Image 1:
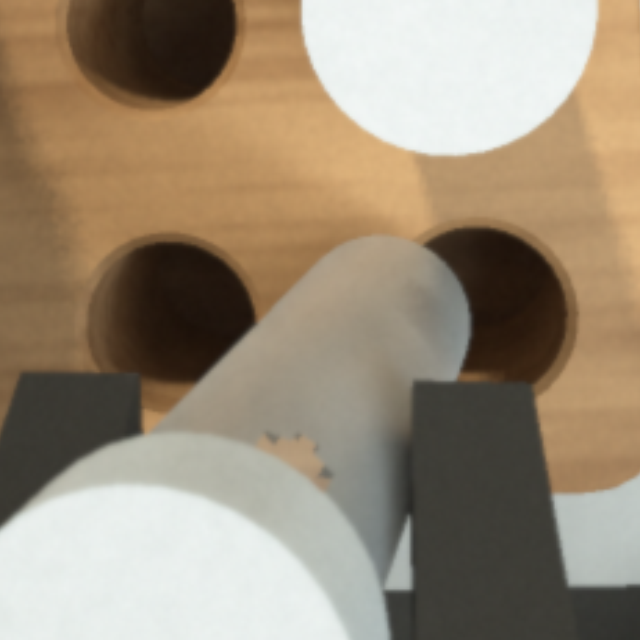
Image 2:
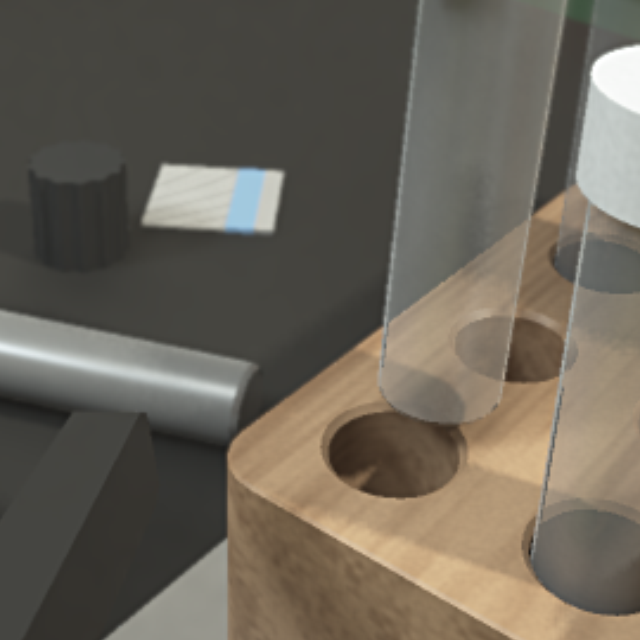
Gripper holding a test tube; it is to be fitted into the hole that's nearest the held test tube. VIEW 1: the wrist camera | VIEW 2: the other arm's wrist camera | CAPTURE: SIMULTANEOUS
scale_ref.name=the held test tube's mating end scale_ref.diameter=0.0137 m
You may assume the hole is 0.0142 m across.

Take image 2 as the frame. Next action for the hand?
Tilt the test tube's tail end 2.6° closer to the camera, pivoting on its tip. Move the test tube 4.2 mm left and 6.1 mm closer to the camera. Then push it straight in.
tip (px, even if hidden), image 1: (383, 320)
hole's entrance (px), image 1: (477, 316)
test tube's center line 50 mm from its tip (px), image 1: (294, 462)
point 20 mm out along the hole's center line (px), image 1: (477, 360)
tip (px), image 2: (438, 392)
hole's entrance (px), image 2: (394, 447)
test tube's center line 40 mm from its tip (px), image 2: (486, 49)
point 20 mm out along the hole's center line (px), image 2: (408, 291)
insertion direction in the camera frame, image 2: [-0.08, 0.87, 0.49]
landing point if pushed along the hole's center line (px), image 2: (436, 415)
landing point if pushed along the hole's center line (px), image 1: (385, 314)
